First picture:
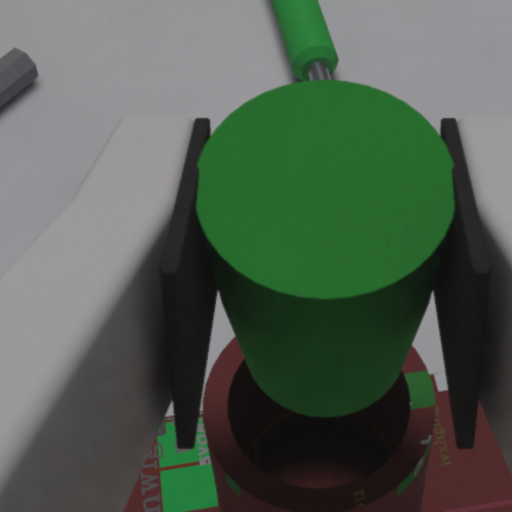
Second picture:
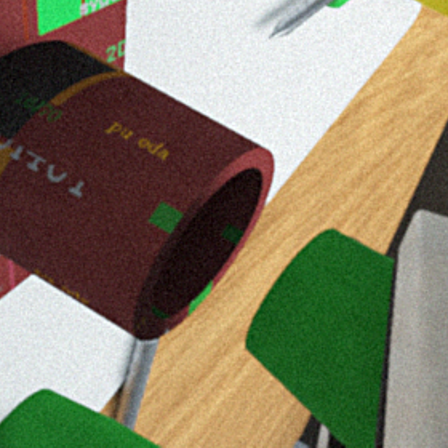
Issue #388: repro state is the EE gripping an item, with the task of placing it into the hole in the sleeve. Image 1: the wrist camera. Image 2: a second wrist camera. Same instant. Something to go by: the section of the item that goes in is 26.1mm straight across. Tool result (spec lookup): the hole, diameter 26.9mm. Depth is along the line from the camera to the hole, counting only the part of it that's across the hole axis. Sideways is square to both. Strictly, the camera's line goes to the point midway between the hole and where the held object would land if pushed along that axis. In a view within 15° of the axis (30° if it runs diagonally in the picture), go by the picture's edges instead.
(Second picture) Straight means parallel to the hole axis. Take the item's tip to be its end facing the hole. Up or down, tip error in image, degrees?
Up 5°

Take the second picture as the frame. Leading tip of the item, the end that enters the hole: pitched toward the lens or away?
Away

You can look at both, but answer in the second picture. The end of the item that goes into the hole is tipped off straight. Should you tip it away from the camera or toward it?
toward

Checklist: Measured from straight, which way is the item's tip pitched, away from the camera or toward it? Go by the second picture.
The tip is pitched 4° away from the camera.

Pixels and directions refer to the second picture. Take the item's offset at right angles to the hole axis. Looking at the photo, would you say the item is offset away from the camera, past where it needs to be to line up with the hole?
Yes
